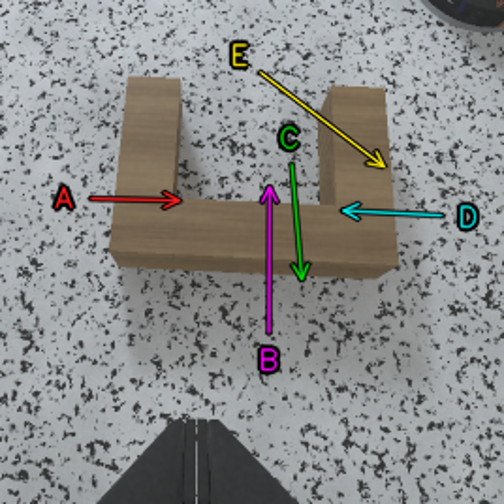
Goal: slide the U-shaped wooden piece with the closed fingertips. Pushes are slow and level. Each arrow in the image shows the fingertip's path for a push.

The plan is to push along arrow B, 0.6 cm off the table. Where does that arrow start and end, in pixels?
From (268, 333) to (269, 186)

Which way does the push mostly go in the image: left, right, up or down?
up

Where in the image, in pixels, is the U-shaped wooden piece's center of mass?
(251, 195)

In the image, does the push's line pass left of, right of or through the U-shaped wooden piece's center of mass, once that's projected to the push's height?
Right of it

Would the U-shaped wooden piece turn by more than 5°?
Yes.
